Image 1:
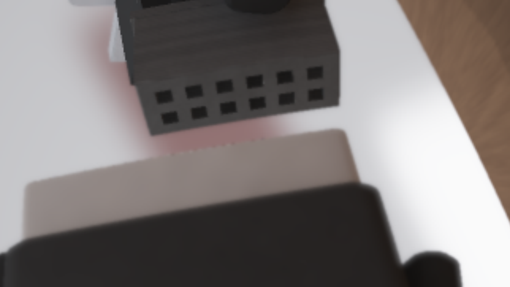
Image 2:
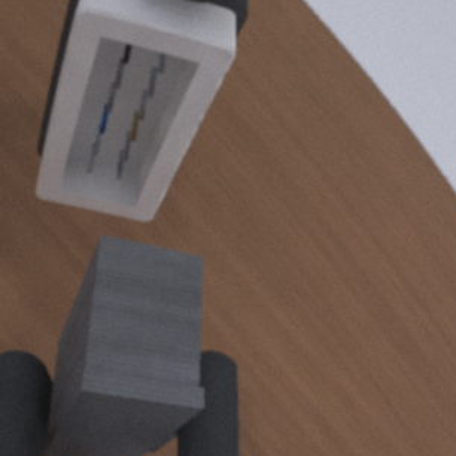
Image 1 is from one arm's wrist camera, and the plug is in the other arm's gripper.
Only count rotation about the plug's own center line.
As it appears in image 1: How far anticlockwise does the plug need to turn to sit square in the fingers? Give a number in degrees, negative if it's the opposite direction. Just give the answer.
-21

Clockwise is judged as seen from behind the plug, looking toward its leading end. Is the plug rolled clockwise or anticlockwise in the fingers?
Clockwise

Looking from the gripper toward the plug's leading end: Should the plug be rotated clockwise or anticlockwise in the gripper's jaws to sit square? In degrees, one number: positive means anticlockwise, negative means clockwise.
21
